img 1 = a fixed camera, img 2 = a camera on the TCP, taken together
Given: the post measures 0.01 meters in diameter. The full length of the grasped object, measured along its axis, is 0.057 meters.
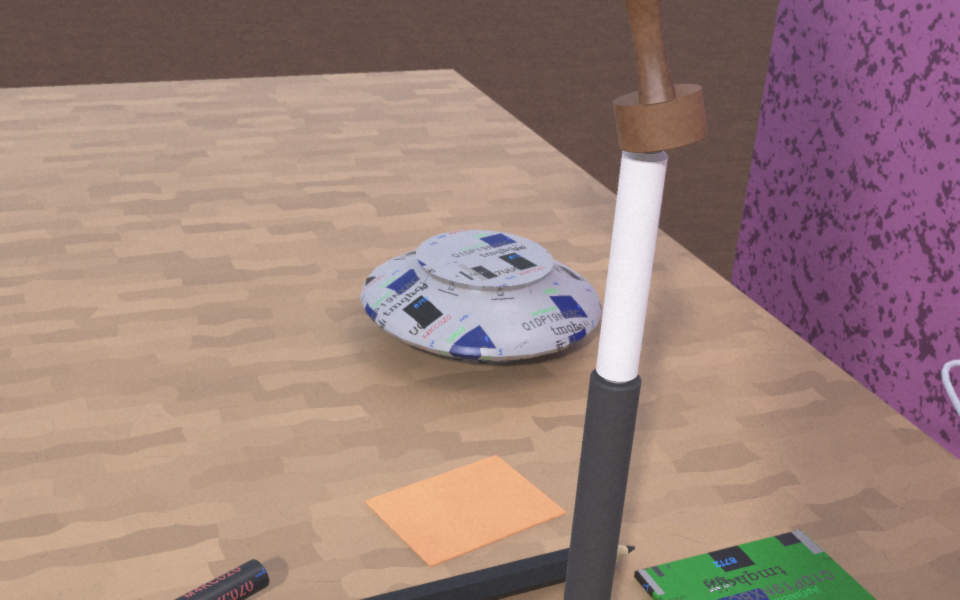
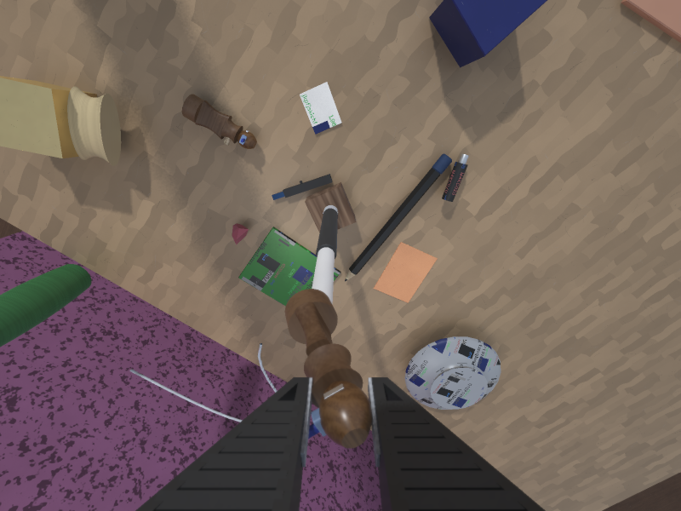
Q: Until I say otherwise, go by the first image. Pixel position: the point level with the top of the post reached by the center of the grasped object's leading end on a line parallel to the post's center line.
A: (661, 155)

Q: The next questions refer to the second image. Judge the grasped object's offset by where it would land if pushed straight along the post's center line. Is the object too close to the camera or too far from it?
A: Too close

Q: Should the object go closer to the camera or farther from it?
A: Farther

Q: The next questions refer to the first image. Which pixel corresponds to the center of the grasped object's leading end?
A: (663, 141)

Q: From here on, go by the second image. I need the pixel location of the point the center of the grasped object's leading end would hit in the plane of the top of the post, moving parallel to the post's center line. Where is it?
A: (309, 304)

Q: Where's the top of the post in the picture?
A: (320, 309)

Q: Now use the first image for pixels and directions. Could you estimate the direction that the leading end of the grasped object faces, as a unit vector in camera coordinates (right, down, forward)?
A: [0.19, 0.93, 0.31]

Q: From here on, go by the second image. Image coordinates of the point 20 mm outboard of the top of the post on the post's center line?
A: (316, 341)

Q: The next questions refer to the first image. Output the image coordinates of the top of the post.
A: (645, 148)

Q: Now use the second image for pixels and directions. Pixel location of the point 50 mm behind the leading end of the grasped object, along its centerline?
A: (345, 413)

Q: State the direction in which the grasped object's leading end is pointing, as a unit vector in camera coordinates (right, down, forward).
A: [-0.29, -0.38, 0.88]

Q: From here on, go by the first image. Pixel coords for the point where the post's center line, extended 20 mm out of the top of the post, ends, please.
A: (657, 58)

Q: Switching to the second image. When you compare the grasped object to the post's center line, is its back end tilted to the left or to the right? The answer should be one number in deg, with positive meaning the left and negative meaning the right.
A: -16.5

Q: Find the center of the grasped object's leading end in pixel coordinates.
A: (308, 309)

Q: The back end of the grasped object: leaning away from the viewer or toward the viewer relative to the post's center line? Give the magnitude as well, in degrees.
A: Toward, 2.9°

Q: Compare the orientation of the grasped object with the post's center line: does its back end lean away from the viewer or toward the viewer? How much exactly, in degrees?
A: Toward, 2.9°

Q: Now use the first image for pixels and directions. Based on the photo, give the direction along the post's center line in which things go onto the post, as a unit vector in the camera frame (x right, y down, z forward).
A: [-0.07, 0.90, 0.44]
